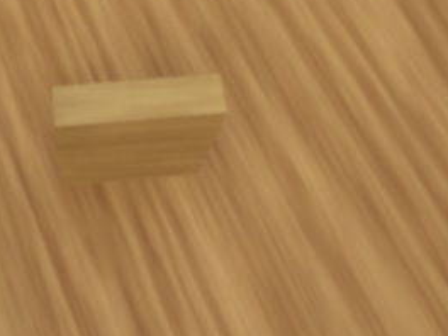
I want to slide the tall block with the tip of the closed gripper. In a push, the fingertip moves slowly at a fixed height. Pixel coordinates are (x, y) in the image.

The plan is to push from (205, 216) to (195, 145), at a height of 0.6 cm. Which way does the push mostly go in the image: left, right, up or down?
up

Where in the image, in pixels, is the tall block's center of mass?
(132, 135)

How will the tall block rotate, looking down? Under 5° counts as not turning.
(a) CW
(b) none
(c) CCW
c
